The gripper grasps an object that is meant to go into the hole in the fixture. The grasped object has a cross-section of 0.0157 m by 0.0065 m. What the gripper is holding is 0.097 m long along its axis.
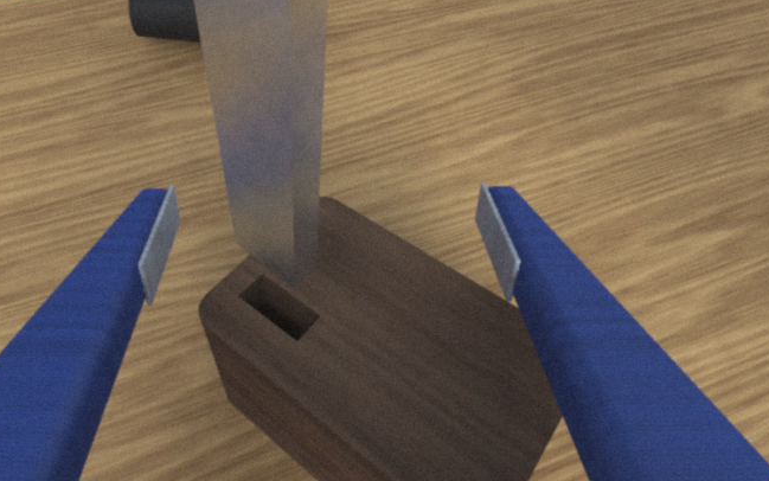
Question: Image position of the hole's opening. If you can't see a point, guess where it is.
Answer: (278, 306)

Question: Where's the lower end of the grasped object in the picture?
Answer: (275, 255)

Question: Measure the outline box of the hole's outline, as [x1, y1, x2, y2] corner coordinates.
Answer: [238, 273, 320, 341]

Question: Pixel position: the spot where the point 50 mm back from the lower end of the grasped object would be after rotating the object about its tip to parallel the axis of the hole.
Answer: (245, 37)

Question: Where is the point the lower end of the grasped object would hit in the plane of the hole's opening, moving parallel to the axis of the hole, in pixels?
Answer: (279, 286)

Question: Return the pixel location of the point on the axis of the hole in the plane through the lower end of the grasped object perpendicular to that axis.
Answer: (274, 275)

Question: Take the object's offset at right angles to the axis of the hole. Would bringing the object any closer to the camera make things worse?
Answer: No

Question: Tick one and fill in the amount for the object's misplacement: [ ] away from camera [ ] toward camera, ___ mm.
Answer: Away from camera, 4.7 mm

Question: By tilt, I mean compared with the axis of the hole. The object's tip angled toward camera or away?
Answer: away

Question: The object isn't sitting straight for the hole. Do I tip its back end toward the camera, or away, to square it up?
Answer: Away

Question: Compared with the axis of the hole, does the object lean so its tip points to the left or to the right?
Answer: left

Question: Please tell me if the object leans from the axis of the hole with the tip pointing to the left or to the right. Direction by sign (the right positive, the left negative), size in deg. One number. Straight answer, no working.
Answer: -1.9
